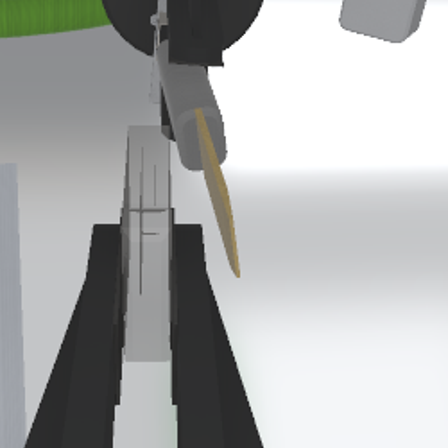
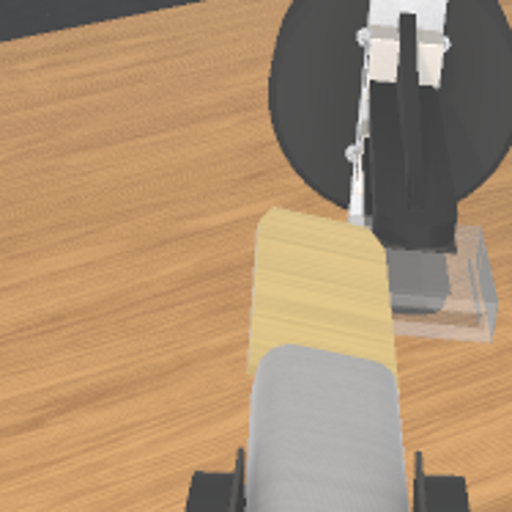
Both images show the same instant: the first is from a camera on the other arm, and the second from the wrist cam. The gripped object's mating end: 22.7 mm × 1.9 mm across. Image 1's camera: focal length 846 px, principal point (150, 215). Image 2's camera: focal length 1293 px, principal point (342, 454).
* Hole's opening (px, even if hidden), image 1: (149, 185)
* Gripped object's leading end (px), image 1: (234, 248)
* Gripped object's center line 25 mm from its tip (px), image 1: (218, 193)
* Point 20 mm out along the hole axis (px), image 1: (149, 145)
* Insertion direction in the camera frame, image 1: [-0.01, 0.52, -0.86]
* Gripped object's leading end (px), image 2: (320, 219)
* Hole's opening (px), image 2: (420, 317)
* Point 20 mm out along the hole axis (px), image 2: (424, 365)
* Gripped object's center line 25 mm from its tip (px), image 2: (322, 289)
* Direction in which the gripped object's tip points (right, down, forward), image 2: [-0.02, -0.60, 0.80]
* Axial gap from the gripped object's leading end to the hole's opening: 6.6 mm
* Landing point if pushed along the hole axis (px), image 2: (321, 206)
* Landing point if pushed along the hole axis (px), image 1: (237, 264)

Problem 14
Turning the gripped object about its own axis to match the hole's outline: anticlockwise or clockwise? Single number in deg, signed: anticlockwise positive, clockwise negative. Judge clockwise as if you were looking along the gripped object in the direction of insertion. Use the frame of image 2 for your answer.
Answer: 9

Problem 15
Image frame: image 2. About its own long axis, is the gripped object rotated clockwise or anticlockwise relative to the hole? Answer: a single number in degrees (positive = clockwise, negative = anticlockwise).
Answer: 9

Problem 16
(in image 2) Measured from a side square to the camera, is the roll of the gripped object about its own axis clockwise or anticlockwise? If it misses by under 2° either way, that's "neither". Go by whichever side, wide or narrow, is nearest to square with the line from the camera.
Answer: Clockwise

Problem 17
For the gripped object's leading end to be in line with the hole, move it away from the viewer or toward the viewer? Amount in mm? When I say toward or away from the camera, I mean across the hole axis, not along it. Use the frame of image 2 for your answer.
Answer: 22.9 mm away

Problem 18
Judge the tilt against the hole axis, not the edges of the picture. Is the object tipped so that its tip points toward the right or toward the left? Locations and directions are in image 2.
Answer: Its tip points toward the left.

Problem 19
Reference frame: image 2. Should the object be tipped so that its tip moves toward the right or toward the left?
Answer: Its tip should move toward the right.

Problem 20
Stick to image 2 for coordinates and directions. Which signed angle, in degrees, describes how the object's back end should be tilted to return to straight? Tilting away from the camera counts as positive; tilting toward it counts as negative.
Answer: -6°

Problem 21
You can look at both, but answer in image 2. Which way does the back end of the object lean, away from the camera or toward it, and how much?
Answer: Away from the camera, 6 degrees.

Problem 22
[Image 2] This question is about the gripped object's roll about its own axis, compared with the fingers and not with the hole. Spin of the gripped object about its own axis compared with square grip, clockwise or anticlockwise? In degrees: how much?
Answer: 14° clockwise
